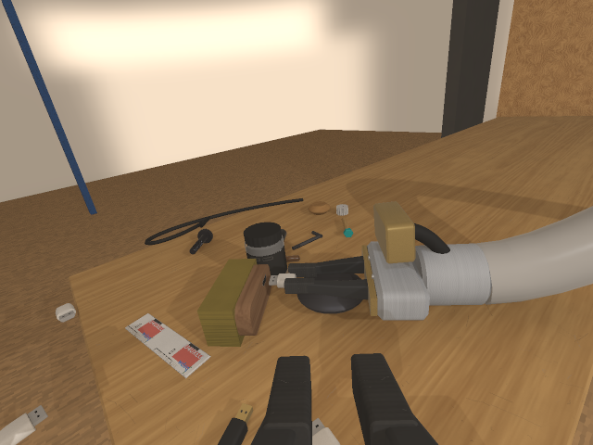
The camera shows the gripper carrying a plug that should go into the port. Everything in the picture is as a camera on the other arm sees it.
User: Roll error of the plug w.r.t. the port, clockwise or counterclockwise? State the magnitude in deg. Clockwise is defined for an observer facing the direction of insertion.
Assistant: Can't tell exactly from this view: probably between 11° clockwise and 24° counterclockwise. I'd look again from closer, or from another side.
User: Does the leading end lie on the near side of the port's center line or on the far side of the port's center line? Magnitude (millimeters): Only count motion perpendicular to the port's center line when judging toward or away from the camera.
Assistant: Hard to tell from this view: somewhere between 7.0 mm to the near side and 10.0 mm to the far side. I'd look again from closer, or from another side.
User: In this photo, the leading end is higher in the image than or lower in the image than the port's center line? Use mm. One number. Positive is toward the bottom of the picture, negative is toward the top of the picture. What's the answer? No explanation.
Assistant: 0.2
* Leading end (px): (270, 280)
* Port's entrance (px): (264, 280)
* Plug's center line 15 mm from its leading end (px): (283, 280)
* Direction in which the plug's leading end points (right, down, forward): [-0.99, 0.05, 0.15]
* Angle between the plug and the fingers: 0°
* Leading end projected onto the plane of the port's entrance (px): (264, 280)
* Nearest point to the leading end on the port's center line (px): (270, 280)
